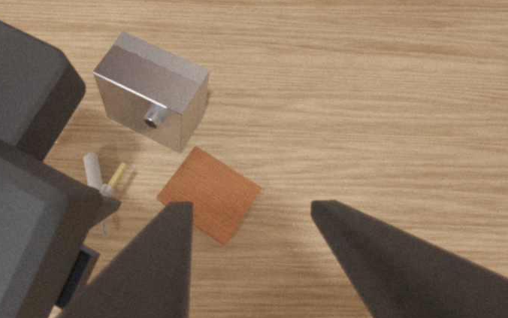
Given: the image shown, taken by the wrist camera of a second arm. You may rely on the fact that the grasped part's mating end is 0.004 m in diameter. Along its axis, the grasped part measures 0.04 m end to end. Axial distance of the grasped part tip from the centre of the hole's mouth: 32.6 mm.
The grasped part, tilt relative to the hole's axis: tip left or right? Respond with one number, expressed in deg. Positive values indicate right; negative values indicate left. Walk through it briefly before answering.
Tip at (124, 163)
20 mm back along its center line: (107, 190)
If it were straight, that would be at (107, 190)
The difference has a component of 0.3 px right
At about 1.64 px/mm, that's 0.3 / 1.64 = 0.2 mm
Its tail end leans asin(0.2 / 20) = 1° that way, so its tip points left
Final answer: -1
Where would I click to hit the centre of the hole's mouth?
(150, 124)
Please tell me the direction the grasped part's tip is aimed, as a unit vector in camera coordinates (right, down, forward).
[0.47, -0.81, 0.34]
